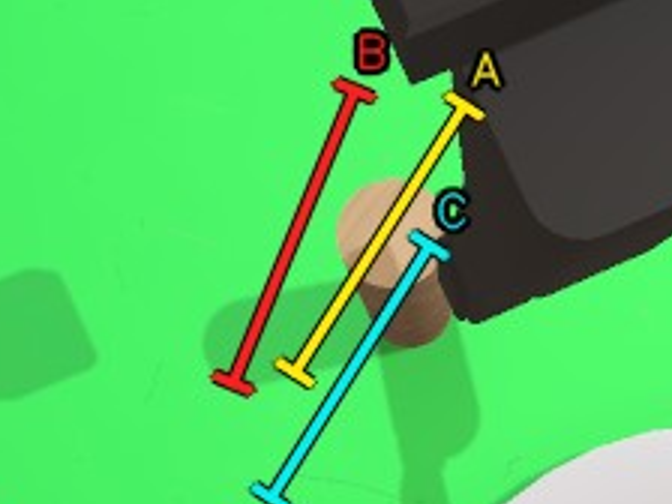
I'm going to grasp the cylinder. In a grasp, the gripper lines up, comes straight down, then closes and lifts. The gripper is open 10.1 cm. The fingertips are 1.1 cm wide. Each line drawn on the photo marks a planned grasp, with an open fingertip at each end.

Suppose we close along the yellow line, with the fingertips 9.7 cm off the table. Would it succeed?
Yes.
